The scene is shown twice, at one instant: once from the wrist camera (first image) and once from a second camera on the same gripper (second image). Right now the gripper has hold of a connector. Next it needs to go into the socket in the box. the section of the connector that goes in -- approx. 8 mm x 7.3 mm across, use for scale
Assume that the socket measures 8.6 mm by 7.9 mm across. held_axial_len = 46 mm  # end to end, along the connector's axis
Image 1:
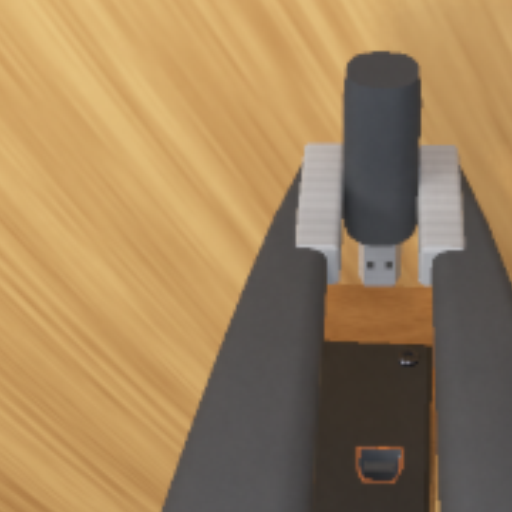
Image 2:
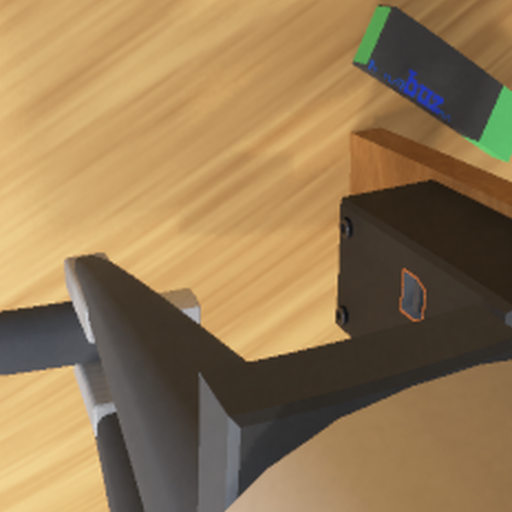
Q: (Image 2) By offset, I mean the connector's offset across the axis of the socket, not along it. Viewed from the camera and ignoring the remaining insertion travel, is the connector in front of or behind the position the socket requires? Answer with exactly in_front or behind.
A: behind
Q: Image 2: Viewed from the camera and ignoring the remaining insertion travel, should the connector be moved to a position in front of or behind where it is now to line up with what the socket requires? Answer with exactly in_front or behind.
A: in_front
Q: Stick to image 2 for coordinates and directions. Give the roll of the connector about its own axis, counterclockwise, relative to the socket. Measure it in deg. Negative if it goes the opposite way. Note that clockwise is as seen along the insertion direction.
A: +2
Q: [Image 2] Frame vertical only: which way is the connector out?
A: Toward the top
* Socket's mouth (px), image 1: (379, 464)
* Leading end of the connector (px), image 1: (379, 272)
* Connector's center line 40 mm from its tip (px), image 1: (382, 98)
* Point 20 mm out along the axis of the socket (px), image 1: (380, 409)
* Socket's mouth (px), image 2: (413, 297)
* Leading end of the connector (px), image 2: (195, 312)
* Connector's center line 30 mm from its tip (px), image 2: (50, 336)
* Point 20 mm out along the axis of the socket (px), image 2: (328, 318)
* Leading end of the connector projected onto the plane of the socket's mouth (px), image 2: (375, 274)
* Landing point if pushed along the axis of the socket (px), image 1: (377, 404)
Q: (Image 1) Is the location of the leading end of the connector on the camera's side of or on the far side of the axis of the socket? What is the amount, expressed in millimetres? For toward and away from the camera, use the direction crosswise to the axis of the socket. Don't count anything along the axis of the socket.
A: Far side, 15.6 mm
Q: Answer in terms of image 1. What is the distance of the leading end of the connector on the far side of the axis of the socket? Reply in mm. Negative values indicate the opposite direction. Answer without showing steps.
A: +15.6
